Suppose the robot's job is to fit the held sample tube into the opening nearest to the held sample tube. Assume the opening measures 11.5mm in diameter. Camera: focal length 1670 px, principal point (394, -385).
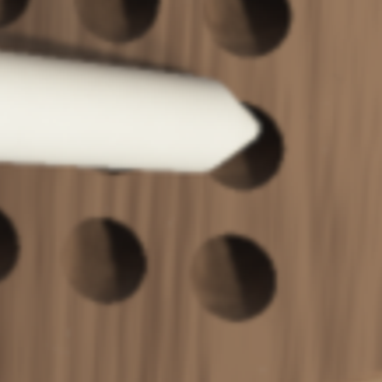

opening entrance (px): (240, 146)
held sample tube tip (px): (248, 128)
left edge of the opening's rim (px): (196, 143)
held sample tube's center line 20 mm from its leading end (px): (145, 119)
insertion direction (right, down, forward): [0.16, -0.05, 0.99]
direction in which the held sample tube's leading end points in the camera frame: [0.53, 0.30, 0.79]
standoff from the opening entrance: 0.9 mm
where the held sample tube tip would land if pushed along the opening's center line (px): (250, 126)

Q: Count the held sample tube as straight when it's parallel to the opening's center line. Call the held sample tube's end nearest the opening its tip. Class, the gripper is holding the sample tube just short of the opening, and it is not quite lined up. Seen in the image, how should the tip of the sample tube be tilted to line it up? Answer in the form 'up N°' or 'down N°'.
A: up 20.0°

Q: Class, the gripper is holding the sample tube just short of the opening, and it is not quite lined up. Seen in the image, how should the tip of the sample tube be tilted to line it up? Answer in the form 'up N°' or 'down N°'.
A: up 20.0°

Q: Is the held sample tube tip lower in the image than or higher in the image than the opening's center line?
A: higher

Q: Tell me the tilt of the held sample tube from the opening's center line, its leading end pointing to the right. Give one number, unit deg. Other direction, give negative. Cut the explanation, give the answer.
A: +23.4

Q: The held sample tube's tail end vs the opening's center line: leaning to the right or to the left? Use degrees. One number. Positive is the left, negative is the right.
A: +23.4

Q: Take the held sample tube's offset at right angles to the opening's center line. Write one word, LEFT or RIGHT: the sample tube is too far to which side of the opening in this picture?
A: RIGHT

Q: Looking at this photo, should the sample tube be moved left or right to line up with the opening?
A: It should be moved left.
